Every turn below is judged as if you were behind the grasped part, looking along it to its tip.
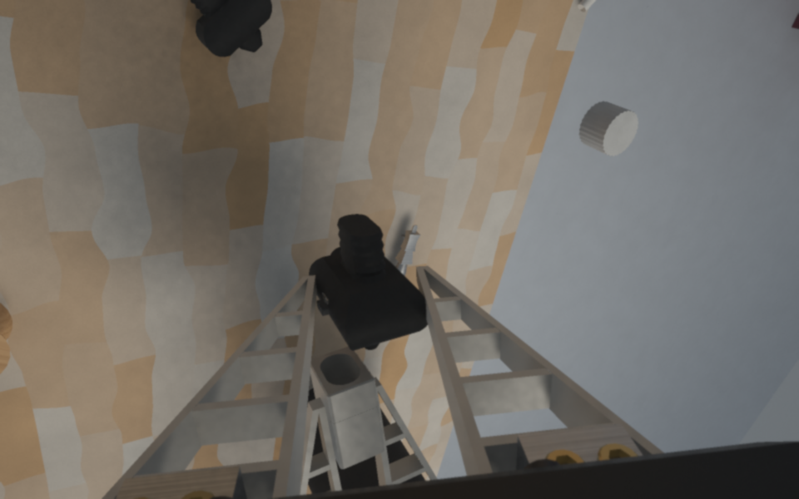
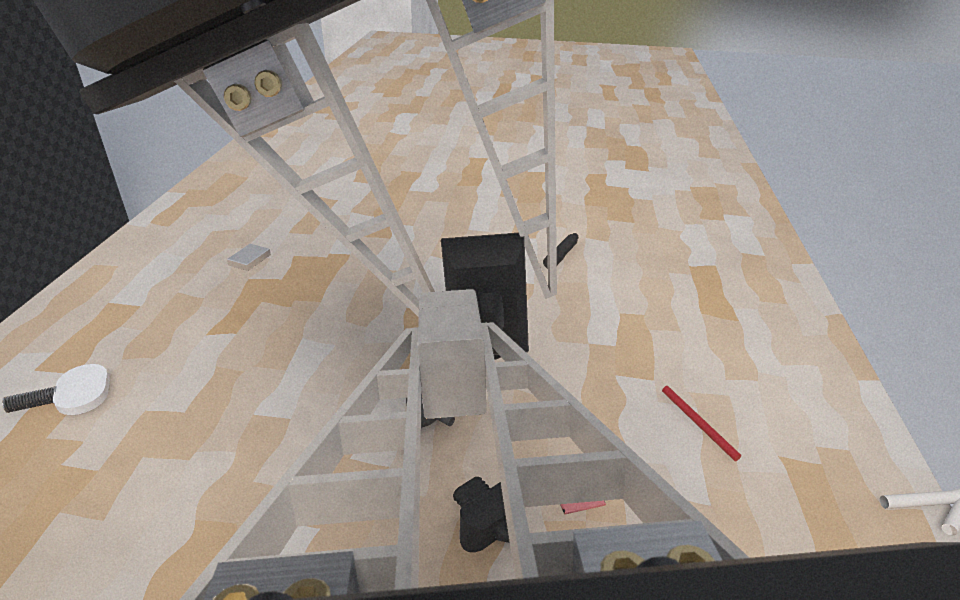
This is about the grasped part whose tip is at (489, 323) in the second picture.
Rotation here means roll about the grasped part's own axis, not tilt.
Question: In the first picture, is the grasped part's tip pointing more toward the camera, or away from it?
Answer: Away

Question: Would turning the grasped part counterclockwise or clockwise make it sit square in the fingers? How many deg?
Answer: 18 degrees clockwise

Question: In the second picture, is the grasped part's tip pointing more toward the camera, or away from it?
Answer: Toward

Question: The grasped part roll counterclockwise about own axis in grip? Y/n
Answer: Yes
